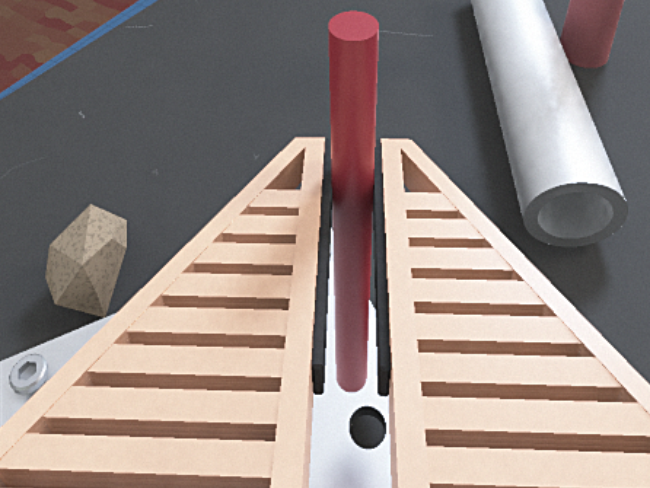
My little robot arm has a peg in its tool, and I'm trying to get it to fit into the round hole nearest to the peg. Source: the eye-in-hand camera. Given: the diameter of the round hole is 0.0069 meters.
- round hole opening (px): (367, 427)
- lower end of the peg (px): (351, 375)
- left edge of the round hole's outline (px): (348, 425)
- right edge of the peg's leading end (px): (367, 376)
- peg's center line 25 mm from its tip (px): (351, 288)
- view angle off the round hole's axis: 21°
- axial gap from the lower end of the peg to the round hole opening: 19.0 mm
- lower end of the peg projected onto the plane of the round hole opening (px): (351, 427)
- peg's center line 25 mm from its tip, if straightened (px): (352, 289)

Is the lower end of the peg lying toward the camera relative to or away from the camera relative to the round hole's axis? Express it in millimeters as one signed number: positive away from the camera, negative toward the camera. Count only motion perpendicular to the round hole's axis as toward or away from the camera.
-0.2

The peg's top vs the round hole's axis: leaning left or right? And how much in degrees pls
0°
